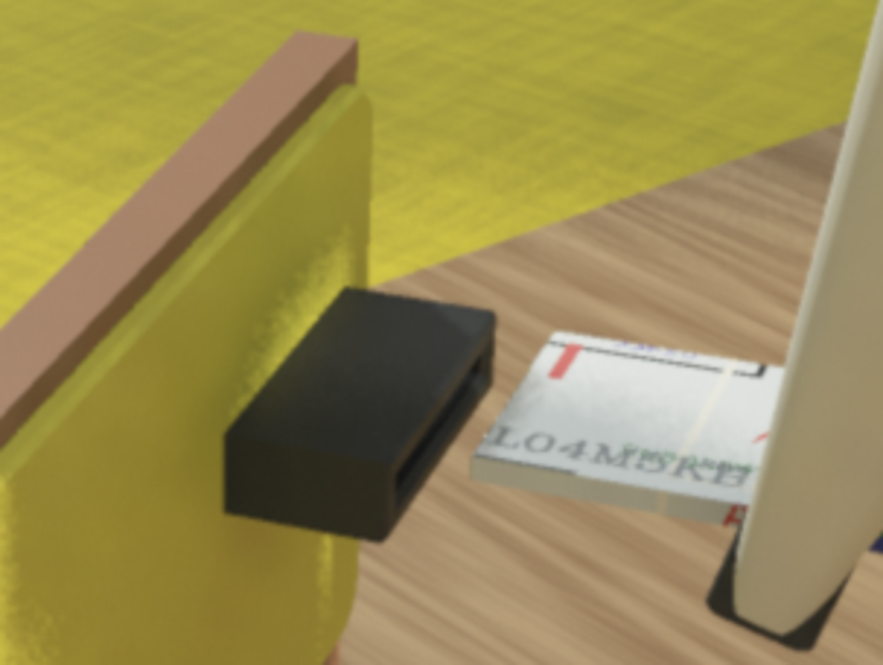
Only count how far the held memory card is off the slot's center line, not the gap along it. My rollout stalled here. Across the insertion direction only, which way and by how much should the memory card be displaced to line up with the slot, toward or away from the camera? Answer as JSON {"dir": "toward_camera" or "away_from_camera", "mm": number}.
{"dir": "away_from_camera", "mm": 4}
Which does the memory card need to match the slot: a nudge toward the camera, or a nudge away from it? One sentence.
It needs a nudge away from the camera.
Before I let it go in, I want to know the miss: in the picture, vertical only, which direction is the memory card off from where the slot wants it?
Up
